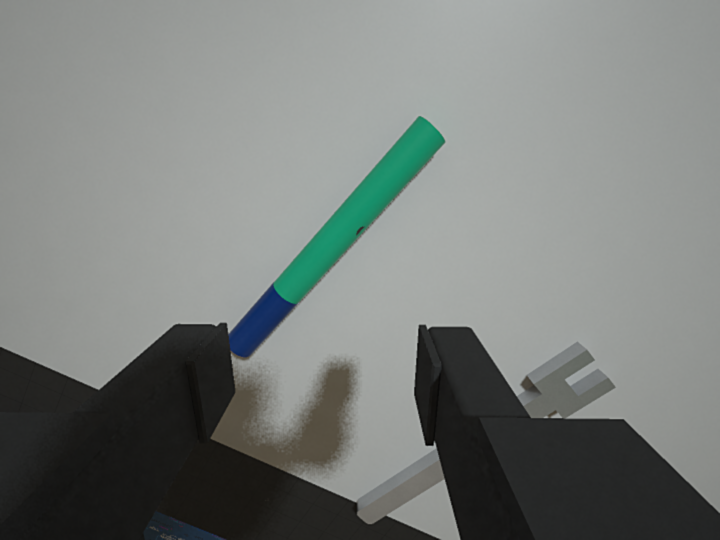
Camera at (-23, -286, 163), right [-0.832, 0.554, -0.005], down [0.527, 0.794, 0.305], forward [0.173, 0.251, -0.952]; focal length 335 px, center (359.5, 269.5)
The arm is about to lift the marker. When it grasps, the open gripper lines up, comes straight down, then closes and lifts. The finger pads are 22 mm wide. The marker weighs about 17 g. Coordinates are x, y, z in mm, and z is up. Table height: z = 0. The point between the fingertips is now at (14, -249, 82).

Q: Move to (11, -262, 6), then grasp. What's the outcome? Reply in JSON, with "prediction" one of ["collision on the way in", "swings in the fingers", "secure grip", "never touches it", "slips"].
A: {"prediction": "secure grip"}

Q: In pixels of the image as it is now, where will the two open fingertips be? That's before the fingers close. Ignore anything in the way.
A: (276, 247) and (382, 248)
